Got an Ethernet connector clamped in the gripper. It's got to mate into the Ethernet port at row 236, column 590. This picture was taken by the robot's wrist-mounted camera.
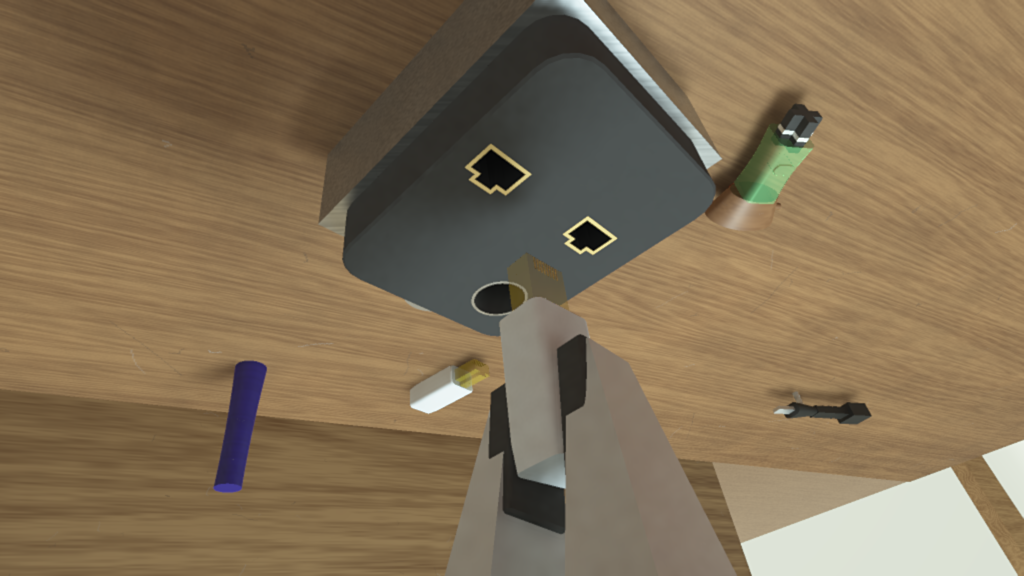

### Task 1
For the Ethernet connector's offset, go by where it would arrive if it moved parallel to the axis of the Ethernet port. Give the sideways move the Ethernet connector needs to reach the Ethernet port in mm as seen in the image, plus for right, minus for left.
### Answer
+16.0 mm

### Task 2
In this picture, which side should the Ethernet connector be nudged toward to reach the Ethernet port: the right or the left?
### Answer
It should be nudged toward the right.

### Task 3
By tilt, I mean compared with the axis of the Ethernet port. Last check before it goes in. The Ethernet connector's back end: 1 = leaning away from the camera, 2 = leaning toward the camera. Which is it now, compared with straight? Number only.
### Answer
2

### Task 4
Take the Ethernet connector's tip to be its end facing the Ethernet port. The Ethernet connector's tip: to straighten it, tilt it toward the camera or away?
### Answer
Toward, by 2°.

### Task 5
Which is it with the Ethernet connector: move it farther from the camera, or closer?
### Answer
Move it farther from the camera, 19.7 mm.

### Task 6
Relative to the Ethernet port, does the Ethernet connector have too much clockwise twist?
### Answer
No.

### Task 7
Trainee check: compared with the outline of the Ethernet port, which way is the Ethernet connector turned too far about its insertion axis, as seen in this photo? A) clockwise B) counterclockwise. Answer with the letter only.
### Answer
B
